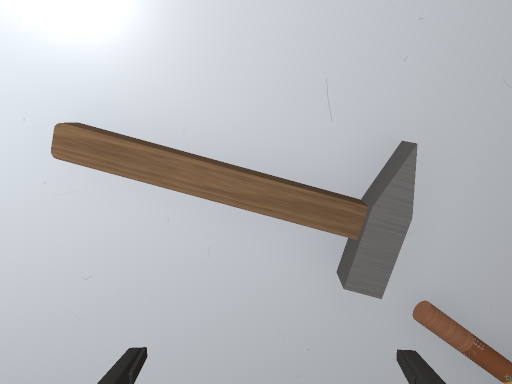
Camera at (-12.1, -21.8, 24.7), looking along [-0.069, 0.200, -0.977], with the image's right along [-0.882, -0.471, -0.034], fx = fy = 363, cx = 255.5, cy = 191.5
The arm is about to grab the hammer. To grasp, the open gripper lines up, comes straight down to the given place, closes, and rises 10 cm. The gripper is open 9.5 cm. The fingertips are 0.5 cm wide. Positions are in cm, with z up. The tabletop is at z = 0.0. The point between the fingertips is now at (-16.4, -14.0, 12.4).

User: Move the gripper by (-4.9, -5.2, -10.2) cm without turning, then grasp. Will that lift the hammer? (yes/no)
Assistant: yes
